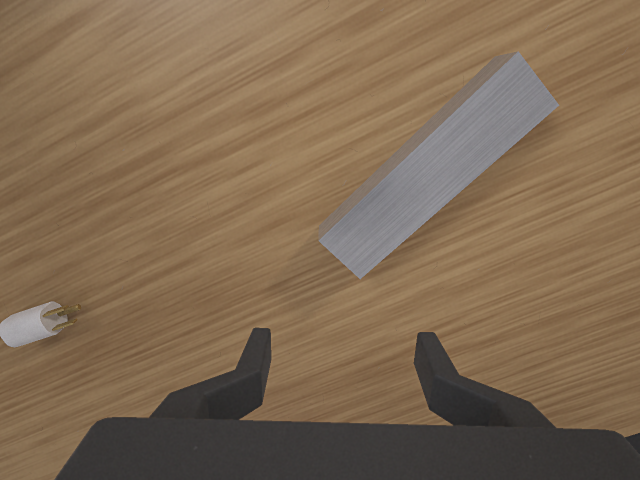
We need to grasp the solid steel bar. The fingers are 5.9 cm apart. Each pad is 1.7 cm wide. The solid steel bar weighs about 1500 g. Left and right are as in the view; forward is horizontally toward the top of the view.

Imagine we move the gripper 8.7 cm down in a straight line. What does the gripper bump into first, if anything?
Nothing
